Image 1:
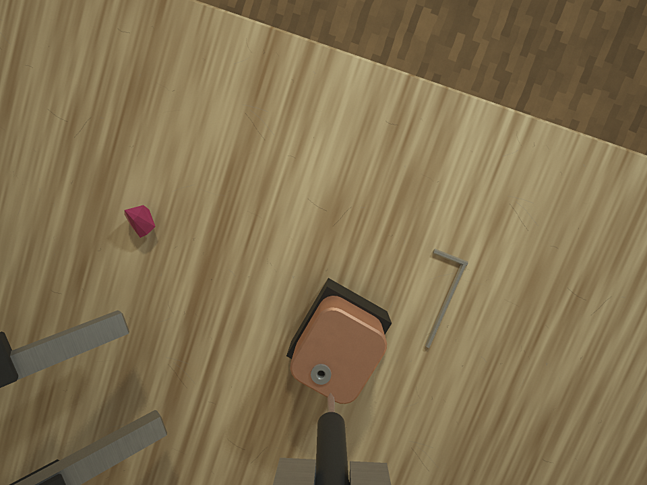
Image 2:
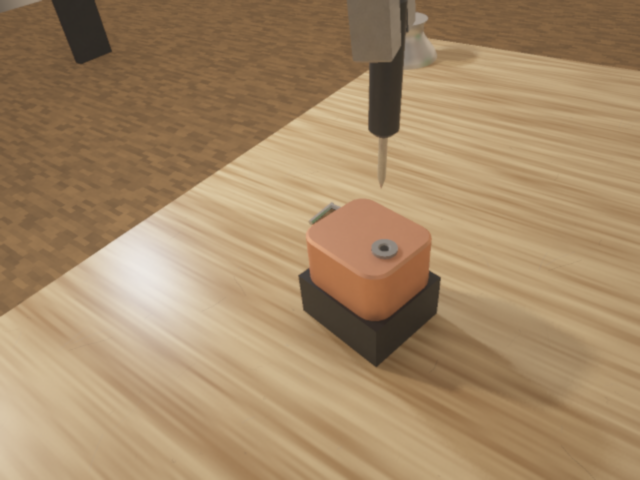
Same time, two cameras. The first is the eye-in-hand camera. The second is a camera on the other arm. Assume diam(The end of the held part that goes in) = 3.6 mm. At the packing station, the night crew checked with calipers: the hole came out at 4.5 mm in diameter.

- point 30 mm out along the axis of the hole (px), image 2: (385, 192)
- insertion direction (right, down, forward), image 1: [0.04, -0.12, 0.99]
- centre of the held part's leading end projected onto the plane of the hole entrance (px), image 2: (380, 237)
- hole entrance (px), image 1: (320, 374)
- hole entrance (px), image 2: (384, 247)
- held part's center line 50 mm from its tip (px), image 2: (386, 71)
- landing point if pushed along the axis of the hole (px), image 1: (331, 370)

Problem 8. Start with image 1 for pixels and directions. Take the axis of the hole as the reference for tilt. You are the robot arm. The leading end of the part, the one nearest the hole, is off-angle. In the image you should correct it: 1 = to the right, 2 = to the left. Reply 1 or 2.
1

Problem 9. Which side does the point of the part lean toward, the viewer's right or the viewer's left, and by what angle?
The viewer's left, 2°

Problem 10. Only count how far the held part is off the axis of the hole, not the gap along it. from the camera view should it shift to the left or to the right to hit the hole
to the left
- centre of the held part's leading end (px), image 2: (381, 188)
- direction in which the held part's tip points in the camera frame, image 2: [0.04, 0.78, 0.63]
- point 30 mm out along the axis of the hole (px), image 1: (318, 401)

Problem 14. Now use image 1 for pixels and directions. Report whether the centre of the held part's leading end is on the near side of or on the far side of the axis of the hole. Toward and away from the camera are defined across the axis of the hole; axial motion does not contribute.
near side

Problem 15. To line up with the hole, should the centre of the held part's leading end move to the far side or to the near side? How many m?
far side, 0.003 m
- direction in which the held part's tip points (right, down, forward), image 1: [0.01, -0.15, 0.99]

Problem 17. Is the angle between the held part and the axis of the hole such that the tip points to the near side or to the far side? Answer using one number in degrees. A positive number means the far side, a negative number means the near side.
-1
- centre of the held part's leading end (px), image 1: (330, 393)
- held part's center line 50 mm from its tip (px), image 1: (331, 458)

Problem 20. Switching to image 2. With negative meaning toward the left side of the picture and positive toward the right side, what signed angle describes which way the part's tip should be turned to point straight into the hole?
+2°

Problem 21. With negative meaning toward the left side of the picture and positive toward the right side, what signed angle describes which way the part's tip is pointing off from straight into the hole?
-2°

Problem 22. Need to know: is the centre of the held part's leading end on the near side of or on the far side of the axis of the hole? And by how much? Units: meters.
far side, 0.007 m
